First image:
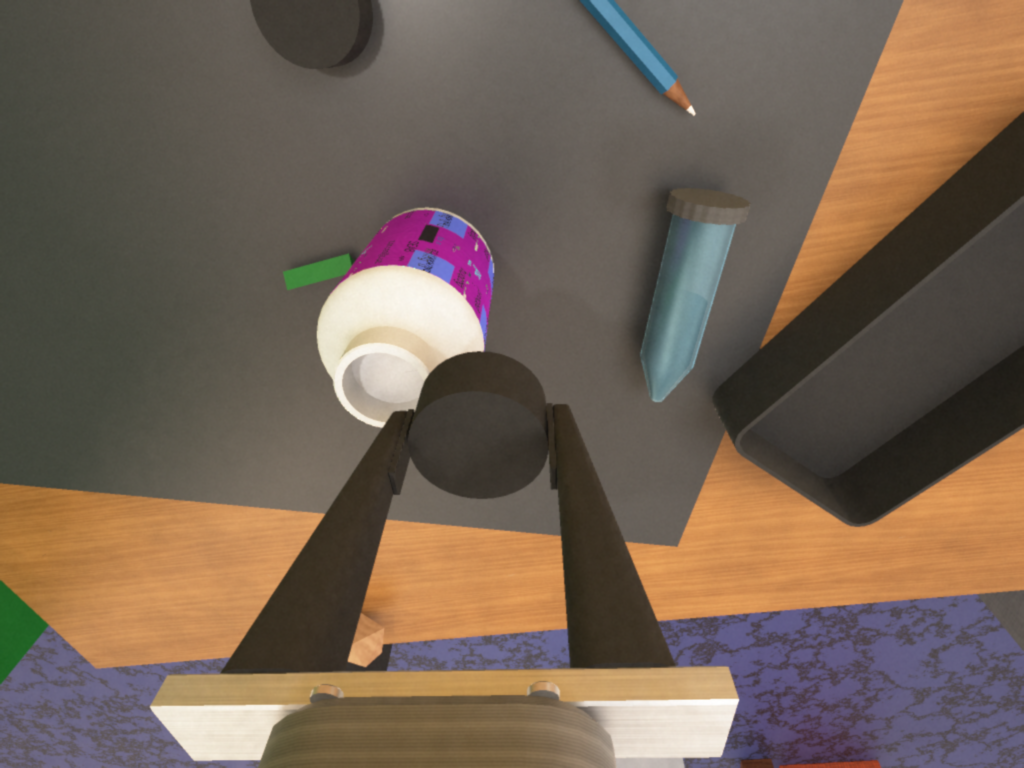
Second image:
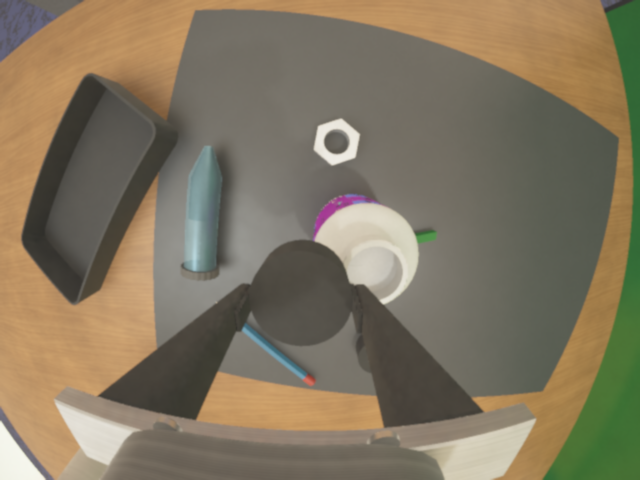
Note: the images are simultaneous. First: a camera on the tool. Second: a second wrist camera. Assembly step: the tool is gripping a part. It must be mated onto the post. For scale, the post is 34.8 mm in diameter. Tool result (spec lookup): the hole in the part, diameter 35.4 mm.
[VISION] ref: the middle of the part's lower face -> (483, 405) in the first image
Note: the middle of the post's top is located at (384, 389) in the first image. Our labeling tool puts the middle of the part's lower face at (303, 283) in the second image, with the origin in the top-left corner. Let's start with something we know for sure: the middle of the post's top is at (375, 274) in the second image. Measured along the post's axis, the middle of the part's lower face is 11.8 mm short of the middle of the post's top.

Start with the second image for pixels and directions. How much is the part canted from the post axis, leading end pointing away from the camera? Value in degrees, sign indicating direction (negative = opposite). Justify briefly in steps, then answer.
Leading end at (303, 283)
20 mm back along its center line: (300, 300)
If it were straight, that would be at (300, 301)
The difference has a component of 0.8 px closer to the camera
At about 2.38 px/mm, that's 0.8 / 2.38 = 0.3 mm
Its back end leans asin(0.3 / 20) = 1° that way, so its leading end points farther from the camera
Answer: 1
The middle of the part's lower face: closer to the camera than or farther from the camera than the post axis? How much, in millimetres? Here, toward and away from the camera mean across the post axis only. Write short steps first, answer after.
The second image: leading end at (303, 283), post at (375, 274)
The first image: leading end at (483, 405), post at (384, 389)
Let g be the gap along the axis, d the offset away from the second image's camera, and s the offset to the right in the second image
s ≈ -33.9 mm
In the second image it looks -11.6 mm out along the axis: 0.37 g + 0.88 d + 0.29 s = -11.6
In the first image it looks -6.4 mm out along the axis: 0.59 g - 0.61 d + 0.52 s = -6.4
Solving: g = 11.8 mm, d = -7.0 mm
Answer: 7.0 mm closer
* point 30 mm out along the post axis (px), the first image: (361, 445)
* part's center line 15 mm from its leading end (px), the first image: (479, 435)
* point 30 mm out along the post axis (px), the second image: (388, 298)
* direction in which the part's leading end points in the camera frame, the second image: [0.00, -0.20, 0.98]
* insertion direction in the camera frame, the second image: [0.00, -0.22, 0.98]
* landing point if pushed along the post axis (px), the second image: (304, 274)
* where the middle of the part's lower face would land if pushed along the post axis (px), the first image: (485, 384)
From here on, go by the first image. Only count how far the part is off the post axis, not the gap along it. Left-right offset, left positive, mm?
-32.5 mm
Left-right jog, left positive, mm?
32.5 mm
